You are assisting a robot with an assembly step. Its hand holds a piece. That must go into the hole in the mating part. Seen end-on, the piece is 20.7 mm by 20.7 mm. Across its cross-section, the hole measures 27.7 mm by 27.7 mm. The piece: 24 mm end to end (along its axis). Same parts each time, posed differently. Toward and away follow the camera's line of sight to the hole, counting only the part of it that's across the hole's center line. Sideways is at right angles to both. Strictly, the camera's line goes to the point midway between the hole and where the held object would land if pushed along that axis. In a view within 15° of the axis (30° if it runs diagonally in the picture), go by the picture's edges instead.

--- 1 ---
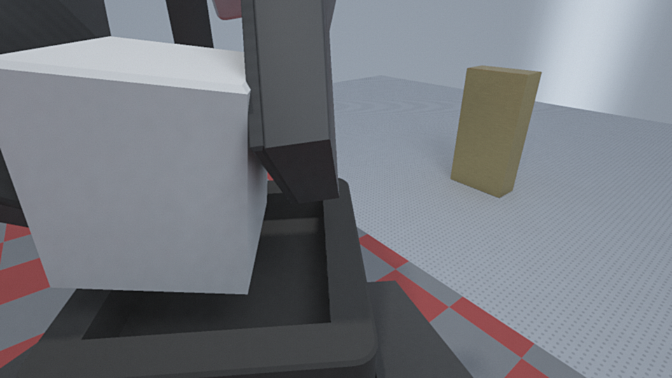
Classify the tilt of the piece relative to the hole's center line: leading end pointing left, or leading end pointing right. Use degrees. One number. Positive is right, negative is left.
-9
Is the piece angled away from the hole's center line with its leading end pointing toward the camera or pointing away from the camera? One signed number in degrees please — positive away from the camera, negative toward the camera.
-1
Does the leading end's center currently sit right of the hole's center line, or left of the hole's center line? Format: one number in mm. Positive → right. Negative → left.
-6

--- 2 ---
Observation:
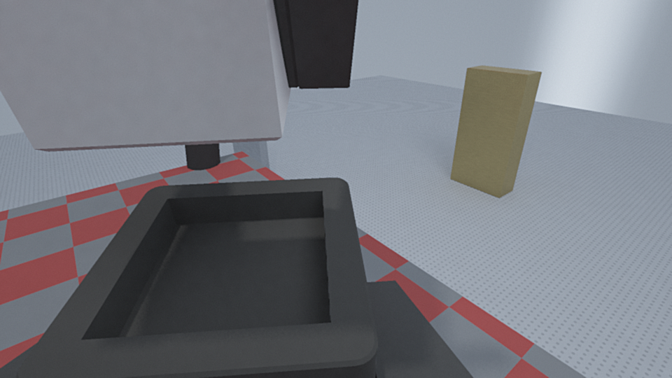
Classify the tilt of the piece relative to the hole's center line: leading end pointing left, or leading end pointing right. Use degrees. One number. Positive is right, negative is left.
1
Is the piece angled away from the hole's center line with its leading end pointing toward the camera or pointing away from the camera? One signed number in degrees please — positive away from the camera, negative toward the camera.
0

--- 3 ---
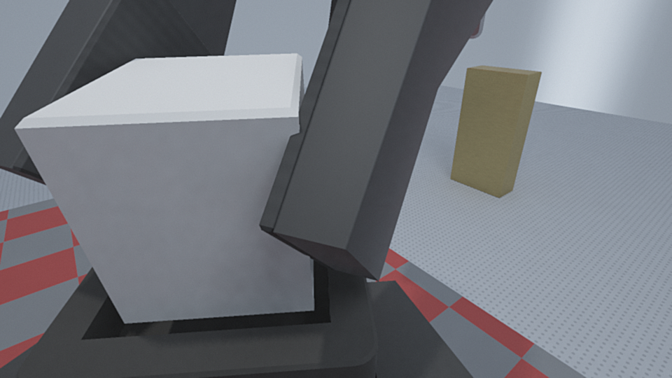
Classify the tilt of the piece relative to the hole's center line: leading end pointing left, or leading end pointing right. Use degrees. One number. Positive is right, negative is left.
0
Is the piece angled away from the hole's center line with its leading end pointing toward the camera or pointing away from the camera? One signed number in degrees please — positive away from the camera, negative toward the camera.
0
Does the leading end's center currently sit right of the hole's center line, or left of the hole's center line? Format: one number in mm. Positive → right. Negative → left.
1

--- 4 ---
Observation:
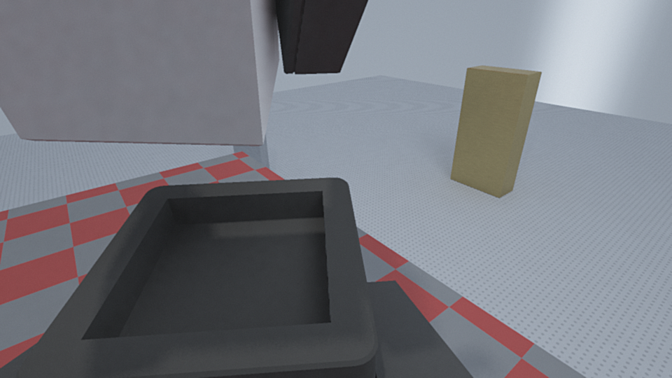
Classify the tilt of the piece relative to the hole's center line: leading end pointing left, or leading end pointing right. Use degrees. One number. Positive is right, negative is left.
-1
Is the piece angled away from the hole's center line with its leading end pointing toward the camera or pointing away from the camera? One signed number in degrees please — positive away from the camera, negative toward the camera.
10
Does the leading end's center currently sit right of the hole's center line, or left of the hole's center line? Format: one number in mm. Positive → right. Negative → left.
-1

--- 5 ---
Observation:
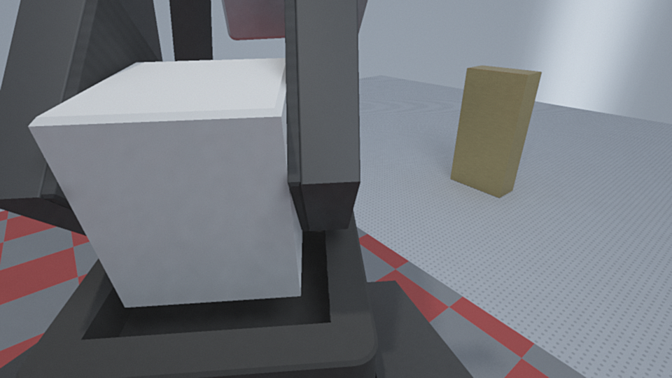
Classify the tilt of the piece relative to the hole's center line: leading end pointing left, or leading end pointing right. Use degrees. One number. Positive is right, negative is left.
0
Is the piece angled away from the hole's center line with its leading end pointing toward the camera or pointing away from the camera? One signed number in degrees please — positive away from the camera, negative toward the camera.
0
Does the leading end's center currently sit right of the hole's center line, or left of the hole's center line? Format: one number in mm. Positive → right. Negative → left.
0

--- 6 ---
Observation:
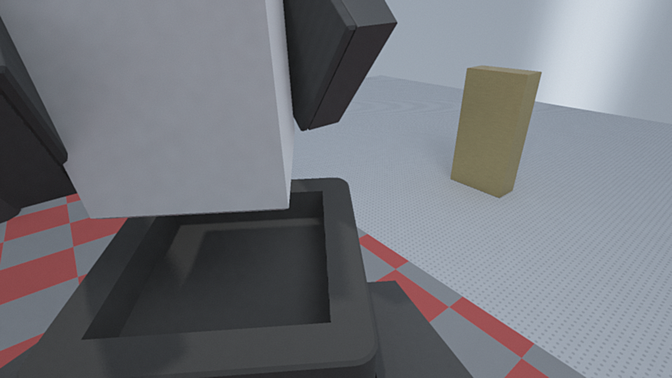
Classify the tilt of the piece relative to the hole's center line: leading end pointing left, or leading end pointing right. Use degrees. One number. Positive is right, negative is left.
0
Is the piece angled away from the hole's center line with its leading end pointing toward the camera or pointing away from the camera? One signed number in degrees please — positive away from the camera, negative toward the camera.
0
